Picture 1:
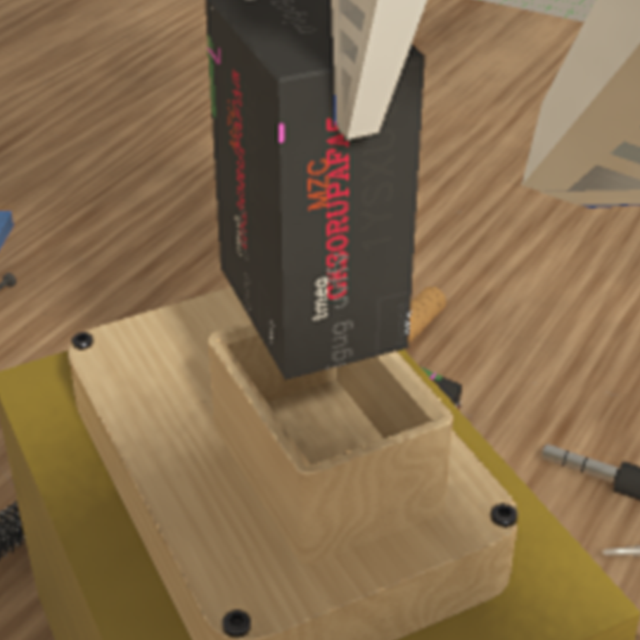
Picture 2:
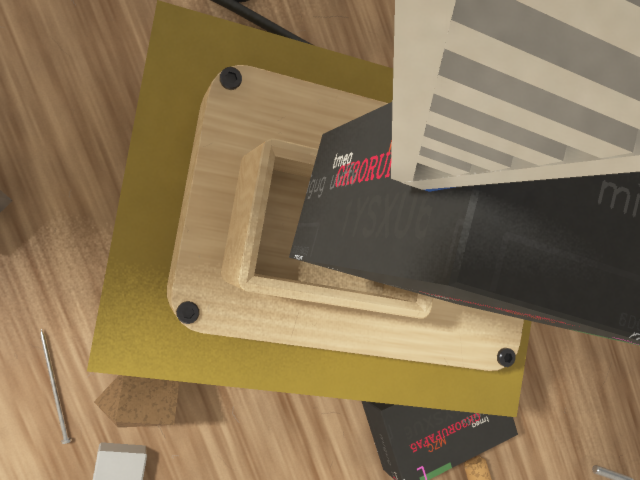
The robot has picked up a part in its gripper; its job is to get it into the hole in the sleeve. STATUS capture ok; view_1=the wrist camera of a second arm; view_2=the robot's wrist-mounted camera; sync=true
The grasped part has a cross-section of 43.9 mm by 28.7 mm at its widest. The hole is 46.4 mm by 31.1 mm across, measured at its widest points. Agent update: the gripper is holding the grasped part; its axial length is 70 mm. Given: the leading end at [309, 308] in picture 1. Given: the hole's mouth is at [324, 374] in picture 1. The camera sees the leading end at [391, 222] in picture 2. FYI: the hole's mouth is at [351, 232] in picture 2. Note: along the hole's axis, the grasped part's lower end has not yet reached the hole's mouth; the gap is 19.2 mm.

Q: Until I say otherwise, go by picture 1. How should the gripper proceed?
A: Twist the part 5° counterclockwise, as seen from its rear end. Move the part 3.4 mm right. Then guide it straight in.
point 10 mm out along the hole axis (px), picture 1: [324, 342]
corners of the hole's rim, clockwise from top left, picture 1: [225, 338], [336, 303], [433, 414], [310, 458]
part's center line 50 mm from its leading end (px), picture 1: [308, 112]
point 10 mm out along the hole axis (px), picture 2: [365, 232]
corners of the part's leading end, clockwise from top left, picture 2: [323, 137], [481, 193], [454, 300], [291, 255]
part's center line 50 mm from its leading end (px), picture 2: [526, 219]
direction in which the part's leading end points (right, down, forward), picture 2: [-0.31, -0.02, 0.95]
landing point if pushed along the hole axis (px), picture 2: [361, 223]
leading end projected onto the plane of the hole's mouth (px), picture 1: [310, 372]
